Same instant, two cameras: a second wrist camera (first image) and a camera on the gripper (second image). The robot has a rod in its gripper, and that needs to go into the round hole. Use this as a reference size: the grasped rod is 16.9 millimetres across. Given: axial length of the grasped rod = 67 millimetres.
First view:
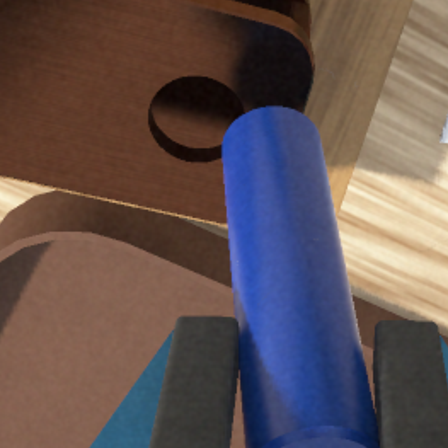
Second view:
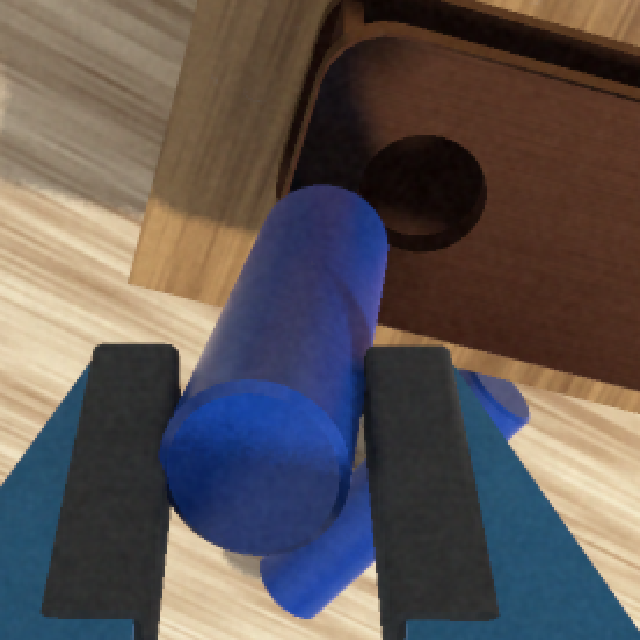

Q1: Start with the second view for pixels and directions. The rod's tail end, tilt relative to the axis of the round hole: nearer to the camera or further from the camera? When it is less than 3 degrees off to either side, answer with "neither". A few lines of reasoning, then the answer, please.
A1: Tip at (324, 245)
50 mm back along its center line: (276, 396)
If it were straight, that would be at (320, 464)
The difference has a component of 66.2 px nearer to the camera
At about 8.58 px/mm, that's 66.2 / 8.58 = 7.7 mm
Its tail end leans asin(7.7 / 50) = 9° that way, so its tip points further from the camera
So: Nearer
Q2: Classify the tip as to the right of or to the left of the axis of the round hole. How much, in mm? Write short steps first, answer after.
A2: Tip at (324, 245), round hole at (422, 194)
Gap along the axis ≈ 12.6 mm
Pushed straight in, it lands at (324, 206)
Its miss has a component of 98.4 px to the left
Scale that way ≈ 7.2 px/mm
Offset = 98.4 / 7.2 = 13.7 mm
So: Left, 13.7 mm
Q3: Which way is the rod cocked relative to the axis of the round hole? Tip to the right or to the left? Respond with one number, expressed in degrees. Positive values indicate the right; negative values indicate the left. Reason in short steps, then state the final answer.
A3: Tip at (324, 245)
50 mm back along its center line: (276, 396)
If it were straight, that would be at (320, 464)
The difference has a component of 38.1 px to the left
At about 10.12 px/mm, that's 38.1 / 10.12 = 3.8 mm
Its tail end leans asin(3.8 / 50) = 4° that way, so its tip points to the right
So: 4
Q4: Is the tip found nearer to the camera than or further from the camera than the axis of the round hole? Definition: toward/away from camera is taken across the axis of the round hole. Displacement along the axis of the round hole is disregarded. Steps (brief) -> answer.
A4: The second view: tip at (324, 245), round hole at (422, 194)
The first view: tip at (271, 143), round hole at (197, 120)
Let g be the gap along the axis, d the offset away from the second view's camera, and s the offset to the right in the second view
s ≈ -13.7 mm
In the second view it looks 4.7 mm out along the axis: 0.41 g + 0.91 d + 0.08 s = 4.7
In the first view it looks 2.0 mm out along the axis: 0.47 g - 0.85 d + 0.23 s = 2.0
Solving: g = 12.4 mm, d = 0.8 mm
So: Further
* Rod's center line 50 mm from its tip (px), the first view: (302, 369)
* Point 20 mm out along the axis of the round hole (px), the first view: (188, 176)
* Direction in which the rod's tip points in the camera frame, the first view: [-0.11, -0.66, 0.74]
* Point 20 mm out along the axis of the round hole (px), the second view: (431, 258)
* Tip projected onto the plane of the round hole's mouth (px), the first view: (271, 110)
